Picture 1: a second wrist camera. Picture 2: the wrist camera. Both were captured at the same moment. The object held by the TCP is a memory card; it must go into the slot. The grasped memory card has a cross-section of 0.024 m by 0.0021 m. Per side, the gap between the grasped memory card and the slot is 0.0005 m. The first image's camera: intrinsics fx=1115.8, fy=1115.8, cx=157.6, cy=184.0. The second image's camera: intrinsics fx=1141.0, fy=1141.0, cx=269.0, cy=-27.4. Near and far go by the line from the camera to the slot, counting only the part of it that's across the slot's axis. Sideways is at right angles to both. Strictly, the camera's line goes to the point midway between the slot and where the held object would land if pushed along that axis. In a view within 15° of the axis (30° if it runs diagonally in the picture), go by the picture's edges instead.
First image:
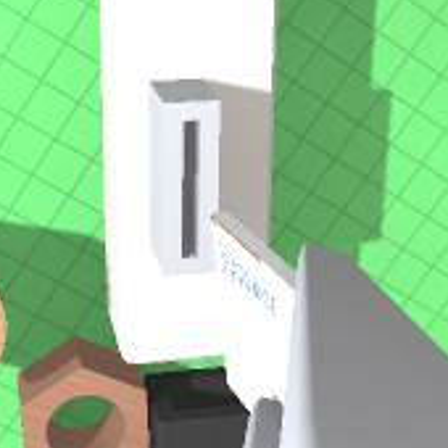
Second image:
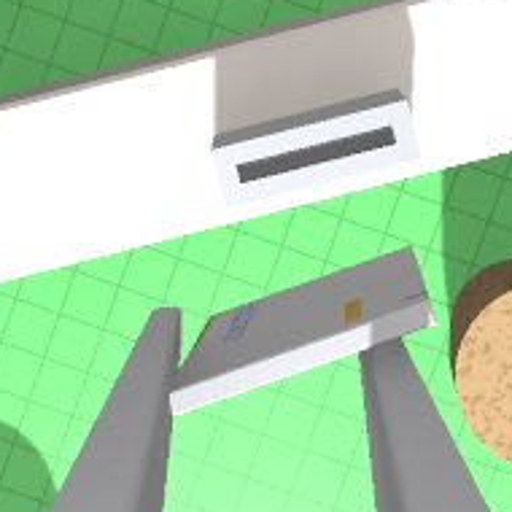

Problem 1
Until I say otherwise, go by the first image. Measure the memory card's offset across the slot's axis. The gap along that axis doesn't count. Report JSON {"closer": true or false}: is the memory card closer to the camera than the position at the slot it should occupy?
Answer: {"closer": true}
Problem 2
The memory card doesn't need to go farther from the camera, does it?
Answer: Yes, it does.
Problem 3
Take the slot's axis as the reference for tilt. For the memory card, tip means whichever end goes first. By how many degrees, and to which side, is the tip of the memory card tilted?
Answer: 8° to the left
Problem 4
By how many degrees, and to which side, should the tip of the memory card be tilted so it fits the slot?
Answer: 8° to the right
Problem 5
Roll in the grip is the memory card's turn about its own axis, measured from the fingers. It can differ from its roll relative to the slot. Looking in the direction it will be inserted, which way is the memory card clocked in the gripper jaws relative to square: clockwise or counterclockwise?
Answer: Counterclockwise
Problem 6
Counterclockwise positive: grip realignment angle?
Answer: -20°
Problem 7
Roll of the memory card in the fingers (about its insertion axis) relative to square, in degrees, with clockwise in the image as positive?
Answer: -20°
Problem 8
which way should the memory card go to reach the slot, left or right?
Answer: right
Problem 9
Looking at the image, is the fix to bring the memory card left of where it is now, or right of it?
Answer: The fix is to bring it right.
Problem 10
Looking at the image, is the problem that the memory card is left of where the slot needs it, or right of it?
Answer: It's left of it.
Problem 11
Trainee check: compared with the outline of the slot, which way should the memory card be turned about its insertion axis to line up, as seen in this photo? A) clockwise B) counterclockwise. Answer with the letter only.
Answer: A
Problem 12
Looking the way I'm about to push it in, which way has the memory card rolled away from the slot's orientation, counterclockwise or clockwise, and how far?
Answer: Counterclockwise, 6°.
